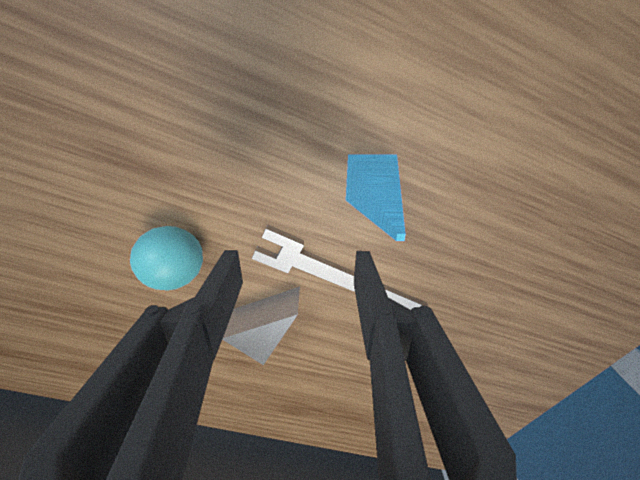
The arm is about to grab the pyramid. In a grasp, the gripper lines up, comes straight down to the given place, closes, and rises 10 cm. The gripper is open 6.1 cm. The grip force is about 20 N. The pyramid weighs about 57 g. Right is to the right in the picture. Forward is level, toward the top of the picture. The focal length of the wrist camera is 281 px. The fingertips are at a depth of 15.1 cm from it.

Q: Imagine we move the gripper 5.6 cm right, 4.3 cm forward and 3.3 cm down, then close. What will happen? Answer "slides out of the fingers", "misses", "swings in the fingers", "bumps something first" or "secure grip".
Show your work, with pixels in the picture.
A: Open fingertips: (344, 169) and (452, 170)
Their height above the table: 8.0 cm
Way in: clear.
Between the pads: nothing. They close 1.4 cm to the side of it.
Answer: misses
